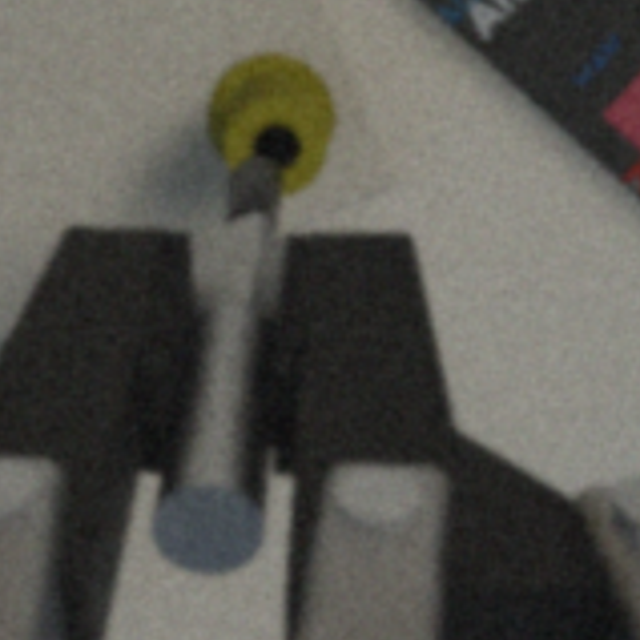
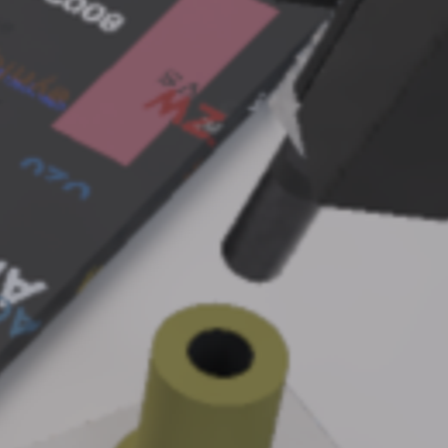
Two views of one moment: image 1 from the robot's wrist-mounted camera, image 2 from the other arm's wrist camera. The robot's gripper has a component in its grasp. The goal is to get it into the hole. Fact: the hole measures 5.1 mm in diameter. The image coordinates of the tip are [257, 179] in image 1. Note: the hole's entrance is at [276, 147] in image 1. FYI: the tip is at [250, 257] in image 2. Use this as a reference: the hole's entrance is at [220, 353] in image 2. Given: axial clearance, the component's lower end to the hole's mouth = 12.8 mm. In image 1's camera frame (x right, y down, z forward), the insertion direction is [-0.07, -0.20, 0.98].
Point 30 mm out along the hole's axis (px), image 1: [289, 226]
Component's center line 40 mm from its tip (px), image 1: [219, 449]
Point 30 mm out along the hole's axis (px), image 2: [276, 59]
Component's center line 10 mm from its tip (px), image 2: [306, 169]
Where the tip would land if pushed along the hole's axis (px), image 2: [228, 375]
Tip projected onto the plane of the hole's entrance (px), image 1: [254, 150]
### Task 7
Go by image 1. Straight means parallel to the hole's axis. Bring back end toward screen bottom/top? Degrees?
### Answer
Toward screen top, 14°
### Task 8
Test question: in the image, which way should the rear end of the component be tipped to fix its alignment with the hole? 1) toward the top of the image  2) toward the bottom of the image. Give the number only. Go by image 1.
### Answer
1
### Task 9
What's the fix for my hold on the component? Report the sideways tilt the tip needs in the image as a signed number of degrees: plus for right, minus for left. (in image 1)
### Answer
-5°
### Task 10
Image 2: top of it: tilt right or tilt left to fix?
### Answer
left
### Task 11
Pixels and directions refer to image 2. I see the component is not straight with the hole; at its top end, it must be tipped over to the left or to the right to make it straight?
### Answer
It must be tipped to the left.
